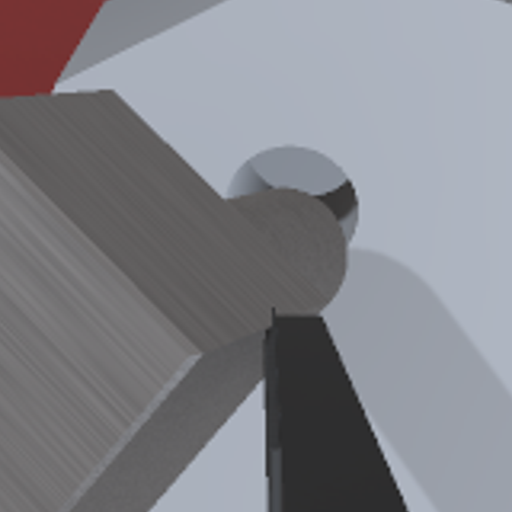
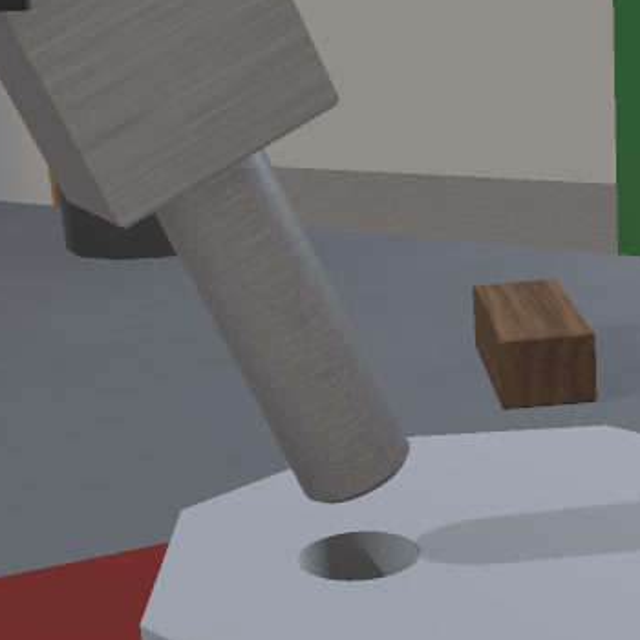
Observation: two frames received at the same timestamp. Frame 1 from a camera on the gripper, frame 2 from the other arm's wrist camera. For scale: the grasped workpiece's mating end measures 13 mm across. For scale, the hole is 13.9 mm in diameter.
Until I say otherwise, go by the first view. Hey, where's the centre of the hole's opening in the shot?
[291, 209]
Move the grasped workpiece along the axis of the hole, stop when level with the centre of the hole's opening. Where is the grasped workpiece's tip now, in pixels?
[294, 216]
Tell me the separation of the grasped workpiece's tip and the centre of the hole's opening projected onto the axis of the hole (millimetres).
9.9 mm
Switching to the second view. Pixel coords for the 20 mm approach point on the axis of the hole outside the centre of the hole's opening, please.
[345, 387]
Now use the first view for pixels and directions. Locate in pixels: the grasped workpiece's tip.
[287, 252]
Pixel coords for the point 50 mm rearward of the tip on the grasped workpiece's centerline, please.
[73, 322]
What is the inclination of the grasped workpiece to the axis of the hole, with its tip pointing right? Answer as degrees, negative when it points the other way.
17.6
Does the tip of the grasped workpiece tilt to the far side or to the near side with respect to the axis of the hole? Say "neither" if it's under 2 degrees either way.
Far side
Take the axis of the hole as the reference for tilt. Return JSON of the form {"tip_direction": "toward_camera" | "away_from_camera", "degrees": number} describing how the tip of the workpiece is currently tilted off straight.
{"tip_direction": "away_from_camera", "degrees": 12.4}
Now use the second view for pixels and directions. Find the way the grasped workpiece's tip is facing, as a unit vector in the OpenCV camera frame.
[0.44, 0.82, 0.35]
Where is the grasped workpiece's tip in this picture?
[359, 473]
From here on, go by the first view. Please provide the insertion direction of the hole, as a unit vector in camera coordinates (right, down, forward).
[0.09, -0.22, 0.97]
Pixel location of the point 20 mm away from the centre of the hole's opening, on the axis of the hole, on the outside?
[276, 285]
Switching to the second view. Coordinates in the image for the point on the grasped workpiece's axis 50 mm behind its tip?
[151, 68]
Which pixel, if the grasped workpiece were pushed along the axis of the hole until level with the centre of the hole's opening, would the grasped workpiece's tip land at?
[365, 555]
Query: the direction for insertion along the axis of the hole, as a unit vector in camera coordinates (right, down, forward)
[0.10, 0.95, 0.31]
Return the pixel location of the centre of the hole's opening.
[358, 555]
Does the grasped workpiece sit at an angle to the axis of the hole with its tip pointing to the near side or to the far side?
Far side
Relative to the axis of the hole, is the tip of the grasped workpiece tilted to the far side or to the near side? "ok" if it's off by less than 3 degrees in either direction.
Far side
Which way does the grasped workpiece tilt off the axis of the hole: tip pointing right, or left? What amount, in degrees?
Right, 20.6 degrees
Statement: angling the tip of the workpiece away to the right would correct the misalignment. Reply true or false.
false
